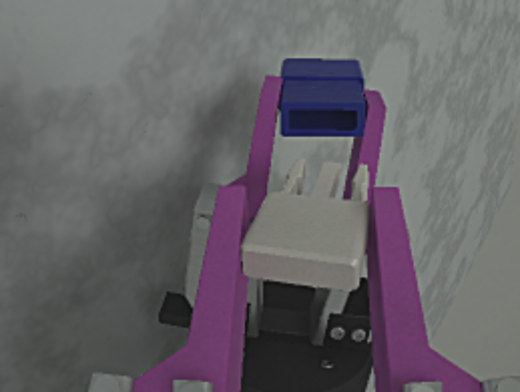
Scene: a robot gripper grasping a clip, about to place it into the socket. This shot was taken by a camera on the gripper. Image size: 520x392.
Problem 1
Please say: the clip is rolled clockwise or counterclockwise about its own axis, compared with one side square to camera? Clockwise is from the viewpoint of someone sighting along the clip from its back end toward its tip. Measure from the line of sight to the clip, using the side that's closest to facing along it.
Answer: Counterclockwise

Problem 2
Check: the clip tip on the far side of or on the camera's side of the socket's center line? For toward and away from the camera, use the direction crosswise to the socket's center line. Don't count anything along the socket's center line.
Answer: Far side

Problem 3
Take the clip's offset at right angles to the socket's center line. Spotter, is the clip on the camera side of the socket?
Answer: No

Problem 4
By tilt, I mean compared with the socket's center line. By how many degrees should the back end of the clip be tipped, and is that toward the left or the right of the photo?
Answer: 11.2°, toward the right.

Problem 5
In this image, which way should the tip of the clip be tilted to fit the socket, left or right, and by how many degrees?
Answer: Left, 11.2 degrees
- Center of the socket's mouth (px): [322, 120]
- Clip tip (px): [332, 170]
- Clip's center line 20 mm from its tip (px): [318, 211]
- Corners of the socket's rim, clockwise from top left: [287, 109], [357, 110], [356, 130], [287, 129]
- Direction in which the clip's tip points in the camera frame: [0.18, -0.36, 0.91]
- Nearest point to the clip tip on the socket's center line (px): [324, 166]
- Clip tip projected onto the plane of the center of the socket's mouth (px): [328, 124]
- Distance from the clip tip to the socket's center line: 2 mm
